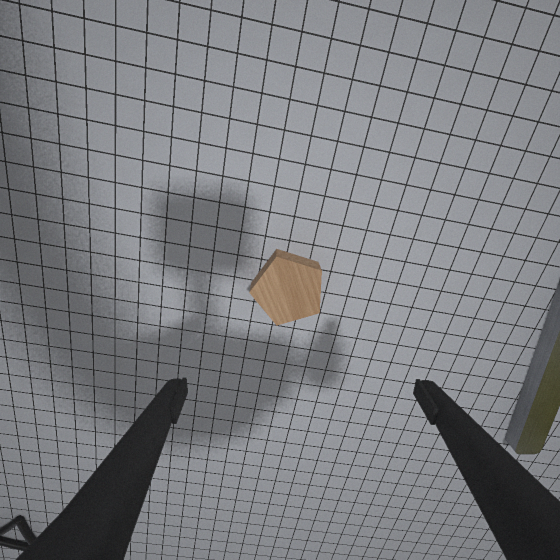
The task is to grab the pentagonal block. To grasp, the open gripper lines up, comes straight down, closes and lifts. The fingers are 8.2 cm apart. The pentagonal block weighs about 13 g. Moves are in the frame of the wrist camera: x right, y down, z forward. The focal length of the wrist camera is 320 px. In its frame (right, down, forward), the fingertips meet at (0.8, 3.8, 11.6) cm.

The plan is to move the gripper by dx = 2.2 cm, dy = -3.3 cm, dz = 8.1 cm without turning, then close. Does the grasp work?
No.
